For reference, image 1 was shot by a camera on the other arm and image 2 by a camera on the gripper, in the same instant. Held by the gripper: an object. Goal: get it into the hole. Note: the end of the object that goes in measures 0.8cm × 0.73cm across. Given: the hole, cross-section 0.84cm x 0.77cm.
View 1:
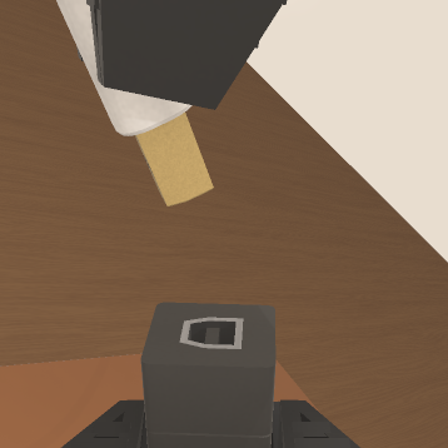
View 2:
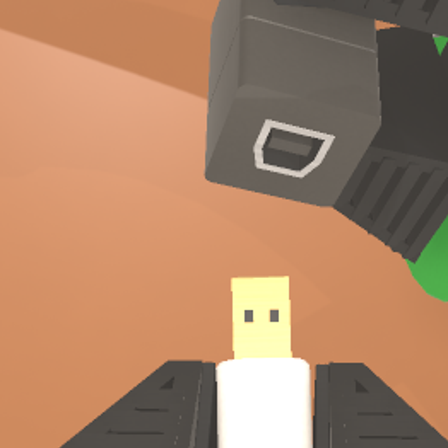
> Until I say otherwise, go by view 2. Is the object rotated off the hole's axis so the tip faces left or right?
Left

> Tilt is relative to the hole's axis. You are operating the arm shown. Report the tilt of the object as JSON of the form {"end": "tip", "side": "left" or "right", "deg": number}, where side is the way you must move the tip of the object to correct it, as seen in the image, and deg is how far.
{"end": "tip", "side": "right", "deg": 2}

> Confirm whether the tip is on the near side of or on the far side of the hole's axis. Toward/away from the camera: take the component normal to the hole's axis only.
Far side

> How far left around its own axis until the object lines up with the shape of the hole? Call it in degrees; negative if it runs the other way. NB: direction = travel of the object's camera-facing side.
-18

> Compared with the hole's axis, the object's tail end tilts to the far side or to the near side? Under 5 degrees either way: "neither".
Far side

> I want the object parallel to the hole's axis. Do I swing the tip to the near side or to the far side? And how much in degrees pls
21 degrees to the far side

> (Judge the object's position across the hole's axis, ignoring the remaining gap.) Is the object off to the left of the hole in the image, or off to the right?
It's off to the left.

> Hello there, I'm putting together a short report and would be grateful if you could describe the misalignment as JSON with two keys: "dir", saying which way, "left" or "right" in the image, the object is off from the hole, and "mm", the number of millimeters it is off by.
{"dir": "left", "mm": 4.3}
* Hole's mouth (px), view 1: (212, 332)
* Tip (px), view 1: (185, 190)
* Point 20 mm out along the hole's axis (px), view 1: (211, 212)
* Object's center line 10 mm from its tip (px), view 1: (159, 126)
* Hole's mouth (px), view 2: (289, 150)
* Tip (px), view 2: (260, 282)
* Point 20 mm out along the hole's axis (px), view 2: (290, 258)
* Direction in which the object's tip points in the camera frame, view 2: [-0.03, -1.00, 0.07]
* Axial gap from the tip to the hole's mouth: 22.1 mm
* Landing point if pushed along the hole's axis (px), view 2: (261, 163)
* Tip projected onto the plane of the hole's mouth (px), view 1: (189, 322)
